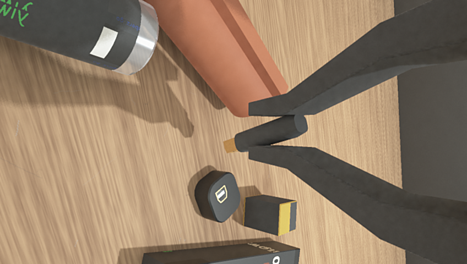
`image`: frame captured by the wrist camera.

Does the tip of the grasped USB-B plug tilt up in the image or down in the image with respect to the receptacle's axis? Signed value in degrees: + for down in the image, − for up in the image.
13.2

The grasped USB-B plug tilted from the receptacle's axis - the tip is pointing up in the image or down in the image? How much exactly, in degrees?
down, 13.2°

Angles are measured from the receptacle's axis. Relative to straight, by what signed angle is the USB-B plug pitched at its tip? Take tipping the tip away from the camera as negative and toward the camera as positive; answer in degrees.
-10.7°

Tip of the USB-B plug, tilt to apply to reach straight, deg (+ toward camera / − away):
10.7°

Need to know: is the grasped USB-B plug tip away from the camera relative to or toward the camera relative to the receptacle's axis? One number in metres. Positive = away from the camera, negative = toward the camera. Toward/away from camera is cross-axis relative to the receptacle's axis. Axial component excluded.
-0.0119

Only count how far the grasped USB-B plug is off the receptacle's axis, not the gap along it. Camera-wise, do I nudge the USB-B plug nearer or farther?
farther

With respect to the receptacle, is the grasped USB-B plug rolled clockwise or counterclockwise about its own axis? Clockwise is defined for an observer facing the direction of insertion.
clockwise

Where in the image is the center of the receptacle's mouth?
(222, 194)

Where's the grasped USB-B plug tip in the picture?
(229, 147)

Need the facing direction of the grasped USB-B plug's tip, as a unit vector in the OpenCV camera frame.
[-0.64, 0.25, 0.72]

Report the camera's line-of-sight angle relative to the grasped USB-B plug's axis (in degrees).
41.5°

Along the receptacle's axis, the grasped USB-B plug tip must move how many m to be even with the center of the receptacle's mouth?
0.0110 m

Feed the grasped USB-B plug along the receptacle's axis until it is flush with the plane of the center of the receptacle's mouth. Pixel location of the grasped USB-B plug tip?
(216, 146)

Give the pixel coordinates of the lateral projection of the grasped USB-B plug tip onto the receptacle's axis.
(234, 197)

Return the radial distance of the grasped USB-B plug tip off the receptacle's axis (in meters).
0.0320 m
